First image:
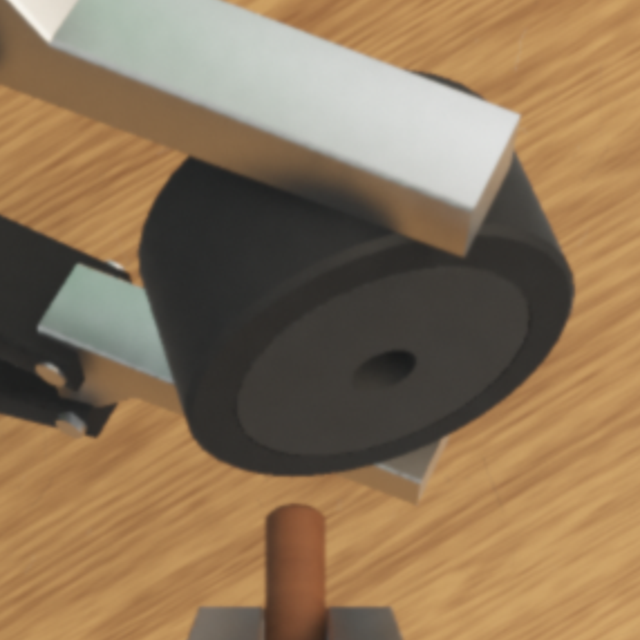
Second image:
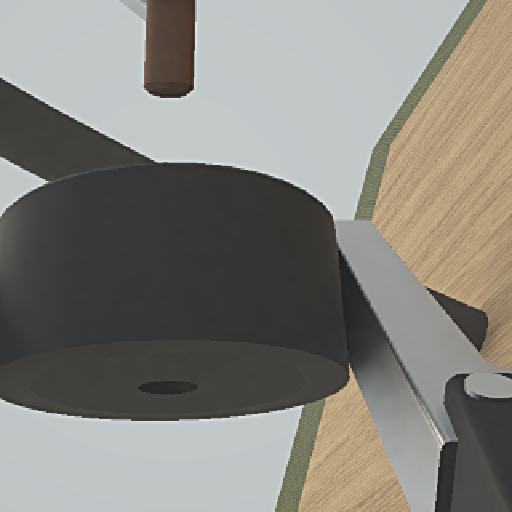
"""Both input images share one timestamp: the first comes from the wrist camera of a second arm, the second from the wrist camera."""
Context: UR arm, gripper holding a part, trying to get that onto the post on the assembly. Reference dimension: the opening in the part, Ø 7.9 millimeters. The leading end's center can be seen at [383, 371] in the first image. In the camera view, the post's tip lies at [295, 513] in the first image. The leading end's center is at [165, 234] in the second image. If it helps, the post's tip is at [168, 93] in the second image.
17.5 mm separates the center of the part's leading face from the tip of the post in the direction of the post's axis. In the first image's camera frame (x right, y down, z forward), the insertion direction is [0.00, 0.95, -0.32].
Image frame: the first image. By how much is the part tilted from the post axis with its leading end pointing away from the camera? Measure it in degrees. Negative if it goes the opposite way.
-2
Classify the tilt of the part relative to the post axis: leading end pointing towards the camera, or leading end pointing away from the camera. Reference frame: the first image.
towards
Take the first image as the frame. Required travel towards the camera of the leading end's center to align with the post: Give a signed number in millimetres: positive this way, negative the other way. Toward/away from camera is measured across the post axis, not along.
0.6
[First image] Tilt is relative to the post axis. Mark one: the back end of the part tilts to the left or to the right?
left
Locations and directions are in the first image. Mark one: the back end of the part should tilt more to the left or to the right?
right
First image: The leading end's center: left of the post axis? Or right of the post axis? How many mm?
10.0 mm right
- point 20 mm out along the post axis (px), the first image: [295, 351]
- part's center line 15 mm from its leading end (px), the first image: [342, 266]
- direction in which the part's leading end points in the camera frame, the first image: [0.30, 0.89, -0.35]
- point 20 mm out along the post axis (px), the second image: [163, 247]
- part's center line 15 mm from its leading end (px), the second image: [167, 340]
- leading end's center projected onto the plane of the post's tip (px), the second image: [170, 110]
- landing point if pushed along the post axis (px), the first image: [387, 513]
